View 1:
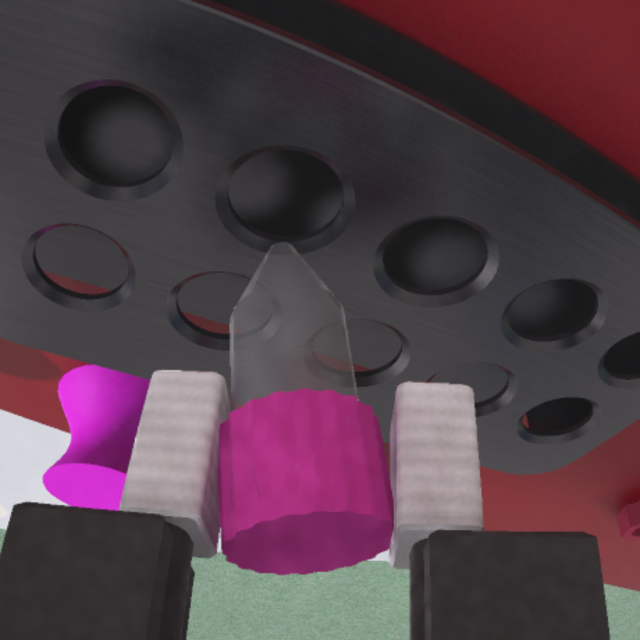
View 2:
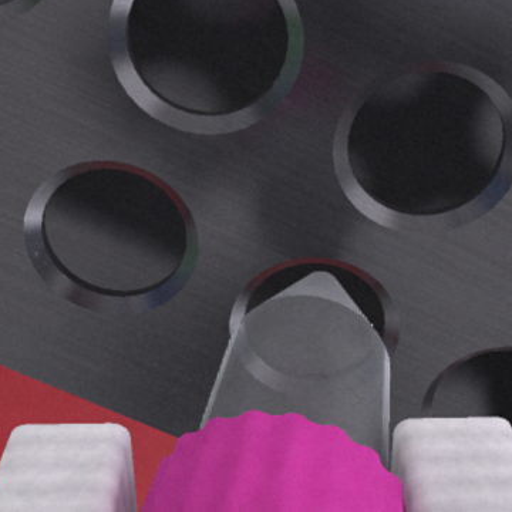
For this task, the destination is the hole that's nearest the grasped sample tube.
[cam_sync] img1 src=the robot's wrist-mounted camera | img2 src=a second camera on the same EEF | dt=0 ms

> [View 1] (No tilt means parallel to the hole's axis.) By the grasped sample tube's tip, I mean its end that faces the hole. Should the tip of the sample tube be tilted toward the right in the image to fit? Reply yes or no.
yes
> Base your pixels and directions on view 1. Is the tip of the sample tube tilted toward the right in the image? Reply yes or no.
no
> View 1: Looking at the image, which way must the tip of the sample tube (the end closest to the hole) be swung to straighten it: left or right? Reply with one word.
right
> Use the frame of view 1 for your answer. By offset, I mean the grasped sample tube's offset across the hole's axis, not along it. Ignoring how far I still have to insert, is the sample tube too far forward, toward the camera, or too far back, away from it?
It's too far back.
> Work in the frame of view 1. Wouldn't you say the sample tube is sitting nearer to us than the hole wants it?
No
